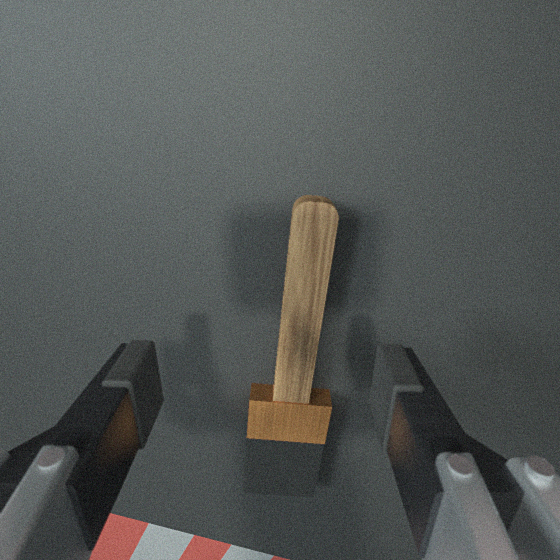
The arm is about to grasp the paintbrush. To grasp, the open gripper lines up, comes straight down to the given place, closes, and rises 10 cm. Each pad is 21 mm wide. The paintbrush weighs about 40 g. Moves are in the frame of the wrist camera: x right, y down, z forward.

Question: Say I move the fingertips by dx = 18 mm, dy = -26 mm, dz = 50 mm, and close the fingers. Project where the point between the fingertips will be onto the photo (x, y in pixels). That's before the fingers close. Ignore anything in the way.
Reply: (310, 287)

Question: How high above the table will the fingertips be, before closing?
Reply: 7 mm

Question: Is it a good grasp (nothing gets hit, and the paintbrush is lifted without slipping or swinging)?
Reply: Yes.

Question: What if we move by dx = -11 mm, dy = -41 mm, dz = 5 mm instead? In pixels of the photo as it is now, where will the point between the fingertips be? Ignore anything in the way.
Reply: (231, 243)

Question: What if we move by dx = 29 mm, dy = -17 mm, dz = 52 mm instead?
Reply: (333, 306)
